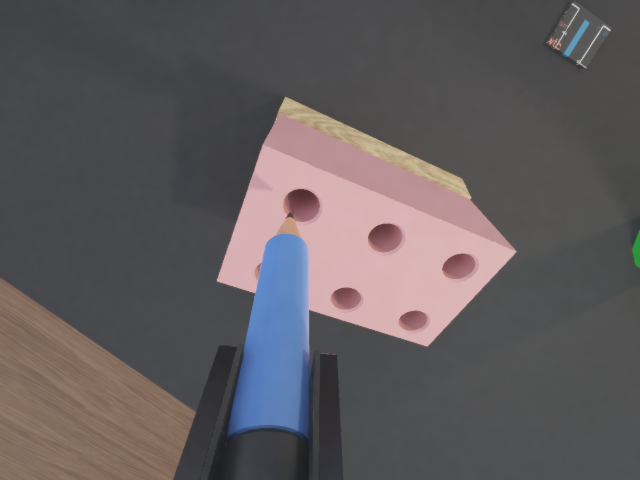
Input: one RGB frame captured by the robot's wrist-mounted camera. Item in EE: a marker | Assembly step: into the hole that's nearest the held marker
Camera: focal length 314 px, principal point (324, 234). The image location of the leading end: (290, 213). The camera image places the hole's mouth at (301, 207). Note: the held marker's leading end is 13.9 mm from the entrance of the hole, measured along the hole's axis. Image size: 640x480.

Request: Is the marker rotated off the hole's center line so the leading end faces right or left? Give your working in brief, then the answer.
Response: Leading end at (290, 213)
50 mm back along its center line: (281, 307)
If it were straight, that would be at (273, 305)
The difference has a component of 7.6 px right
At about 3.82 px/mm, that's 7.6 / 3.82 = 2.0 mm
Its tail end leans asin(2.0 / 50) = 2° that way, so its leading end points left
So: left
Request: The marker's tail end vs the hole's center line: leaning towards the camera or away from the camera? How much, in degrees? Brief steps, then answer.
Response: Leading end at (290, 213)
50 mm back along its center line: (281, 307)
If it were straight, that would be at (273, 305)
The difference has a component of 1.5 px away from the camera
At about 2.73 px/mm, that's 1.5 / 2.73 = 0.5 mm
Its tail end leans asin(0.5 / 50) = 1° that way, so its leading end points towards the camera
So: away, 1°
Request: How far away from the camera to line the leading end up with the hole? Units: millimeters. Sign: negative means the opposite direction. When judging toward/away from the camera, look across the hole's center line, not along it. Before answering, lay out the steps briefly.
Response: Leading end at (290, 213), hole at (301, 207)
Gap along the axis ≈ 13.9 mm
Pushed straight in, it lands at (293, 198)
Its miss has a component of 7.2 px towards the camera
Scale that way ≈ 2.04 px/mm
Offset = 7.2 / 2.04 = 3.5 mm
So: 3.5
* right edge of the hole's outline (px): (319, 210)
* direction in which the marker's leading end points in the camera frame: [-0.04, -0.55, 0.83]
